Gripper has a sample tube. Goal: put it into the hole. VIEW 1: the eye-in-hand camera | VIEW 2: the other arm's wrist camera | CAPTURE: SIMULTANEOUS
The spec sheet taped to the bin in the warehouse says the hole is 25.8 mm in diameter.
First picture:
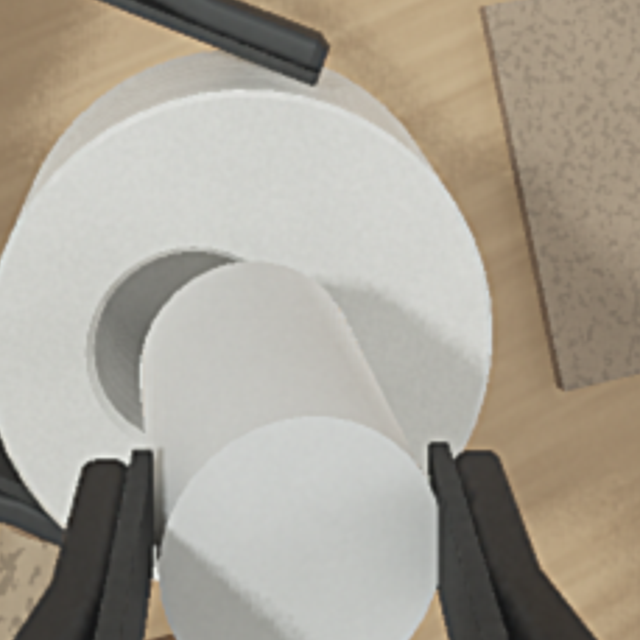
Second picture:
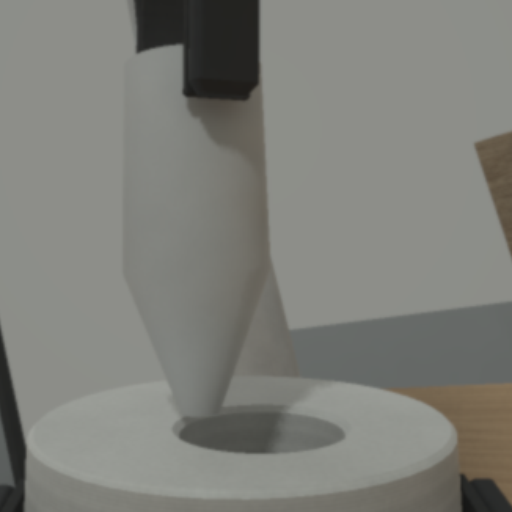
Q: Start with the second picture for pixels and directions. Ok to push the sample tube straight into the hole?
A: No. Swing the sample tube's back end 5 degrees toward the viewer, pivoting on its tip. Move the sample tube 9.6 mm to the right and 1.1 mm toward the viewer. Then push it straight in.
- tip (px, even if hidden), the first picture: [225, 290]
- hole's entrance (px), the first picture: [191, 350]
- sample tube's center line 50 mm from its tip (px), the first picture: [289, 510]
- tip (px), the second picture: [200, 413]
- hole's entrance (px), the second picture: [261, 426]
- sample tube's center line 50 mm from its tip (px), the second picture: [193, 107]
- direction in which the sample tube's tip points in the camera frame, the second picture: [0.04, 0.97, -0.24]
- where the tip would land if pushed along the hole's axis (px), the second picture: [200, 424]
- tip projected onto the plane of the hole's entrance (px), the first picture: [225, 285]
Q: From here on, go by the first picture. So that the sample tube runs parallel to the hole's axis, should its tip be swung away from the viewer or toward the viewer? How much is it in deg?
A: 0 degrees
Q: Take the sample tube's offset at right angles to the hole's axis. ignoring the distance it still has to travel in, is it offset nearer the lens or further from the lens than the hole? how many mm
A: nearer the lens, 8.4 mm
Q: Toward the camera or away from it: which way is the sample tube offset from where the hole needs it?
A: Toward
